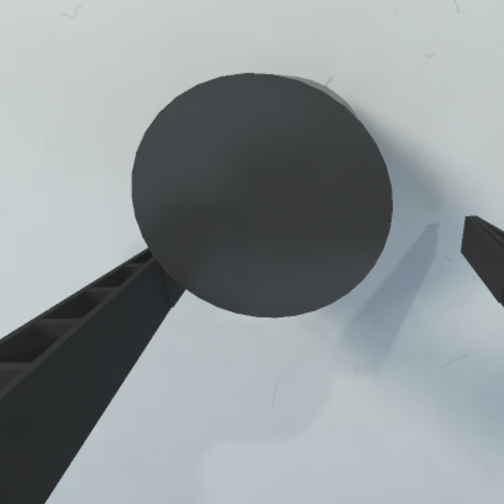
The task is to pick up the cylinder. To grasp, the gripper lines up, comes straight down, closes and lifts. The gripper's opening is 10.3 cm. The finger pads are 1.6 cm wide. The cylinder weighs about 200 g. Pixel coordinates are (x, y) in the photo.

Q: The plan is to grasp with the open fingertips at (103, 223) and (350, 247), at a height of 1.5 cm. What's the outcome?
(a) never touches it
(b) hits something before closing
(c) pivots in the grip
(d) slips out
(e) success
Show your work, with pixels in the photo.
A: Way in: clear.
The fingers overlap it by 4.3 cm from their tips.
They meet a corner or a slope.
That's too steep for friction to hold.
Answer: d
